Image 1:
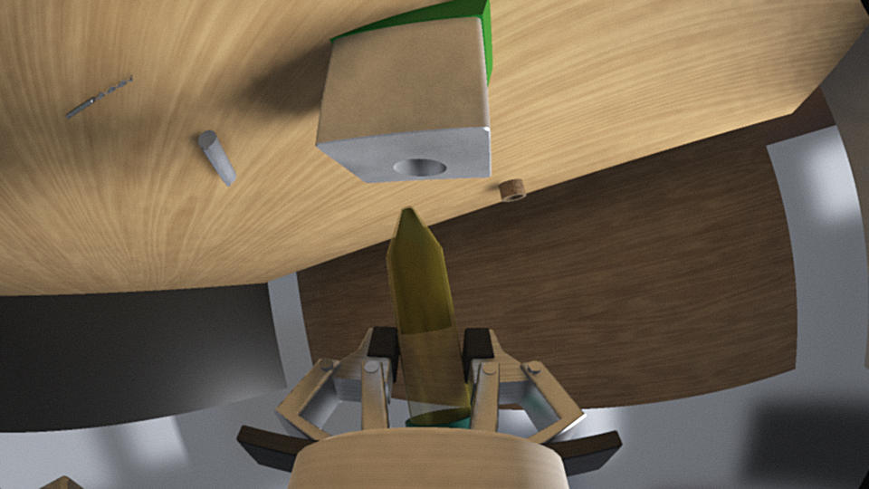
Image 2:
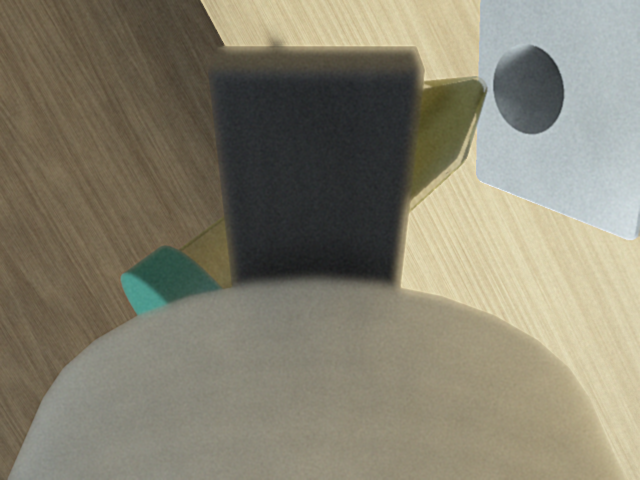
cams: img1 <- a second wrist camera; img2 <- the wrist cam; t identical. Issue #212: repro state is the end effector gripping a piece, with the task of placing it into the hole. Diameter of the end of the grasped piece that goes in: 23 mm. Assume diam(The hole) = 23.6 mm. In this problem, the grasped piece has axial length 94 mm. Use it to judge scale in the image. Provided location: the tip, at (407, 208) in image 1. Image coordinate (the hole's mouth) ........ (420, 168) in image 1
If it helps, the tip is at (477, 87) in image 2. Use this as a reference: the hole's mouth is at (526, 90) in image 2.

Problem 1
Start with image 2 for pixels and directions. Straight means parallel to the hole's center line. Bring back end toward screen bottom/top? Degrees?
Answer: Toward screen top, 16°
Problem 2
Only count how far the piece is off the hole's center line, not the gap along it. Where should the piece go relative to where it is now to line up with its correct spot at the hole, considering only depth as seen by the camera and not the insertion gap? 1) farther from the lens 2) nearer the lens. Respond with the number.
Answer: 1
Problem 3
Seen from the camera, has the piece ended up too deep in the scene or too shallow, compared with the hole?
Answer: Too shallow
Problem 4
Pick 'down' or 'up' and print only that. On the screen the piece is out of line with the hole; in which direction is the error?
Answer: up
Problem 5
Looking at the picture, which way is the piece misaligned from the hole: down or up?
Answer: Up
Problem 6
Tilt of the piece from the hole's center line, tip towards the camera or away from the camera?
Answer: Away
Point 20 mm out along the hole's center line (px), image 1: (419, 212)
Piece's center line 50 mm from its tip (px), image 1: (425, 325)
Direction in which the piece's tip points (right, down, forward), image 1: [-0.16, -0.93, 0.34]
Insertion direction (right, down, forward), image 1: [0.01, -1.00, 0.10]
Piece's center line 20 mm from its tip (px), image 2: (428, 127)
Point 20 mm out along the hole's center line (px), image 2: (469, 108)
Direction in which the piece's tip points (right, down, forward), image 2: [0.68, -0.57, 0.46]
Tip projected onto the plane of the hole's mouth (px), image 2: (530, 71)
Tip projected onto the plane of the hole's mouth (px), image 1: (408, 168)
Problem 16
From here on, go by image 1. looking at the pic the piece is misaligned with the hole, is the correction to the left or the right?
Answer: to the right
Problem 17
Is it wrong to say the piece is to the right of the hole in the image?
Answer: Yes
